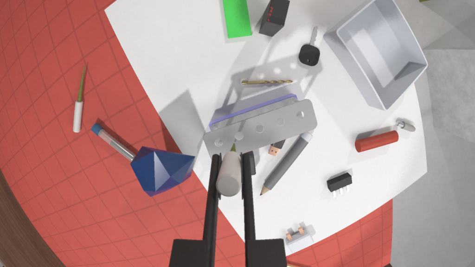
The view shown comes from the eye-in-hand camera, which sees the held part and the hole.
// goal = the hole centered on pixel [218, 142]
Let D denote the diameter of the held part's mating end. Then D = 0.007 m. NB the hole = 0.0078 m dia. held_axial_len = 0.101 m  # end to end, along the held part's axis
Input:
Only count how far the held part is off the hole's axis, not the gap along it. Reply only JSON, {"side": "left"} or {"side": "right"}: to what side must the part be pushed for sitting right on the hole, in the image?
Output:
{"side": "left"}

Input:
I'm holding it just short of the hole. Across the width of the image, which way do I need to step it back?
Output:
To the left.

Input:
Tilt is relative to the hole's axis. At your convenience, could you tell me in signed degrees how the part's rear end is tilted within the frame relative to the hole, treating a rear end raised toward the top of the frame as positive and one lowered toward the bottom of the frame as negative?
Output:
+2°

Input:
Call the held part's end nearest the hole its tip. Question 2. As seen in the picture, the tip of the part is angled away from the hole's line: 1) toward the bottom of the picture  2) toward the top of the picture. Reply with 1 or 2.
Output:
1

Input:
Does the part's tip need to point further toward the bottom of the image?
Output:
No
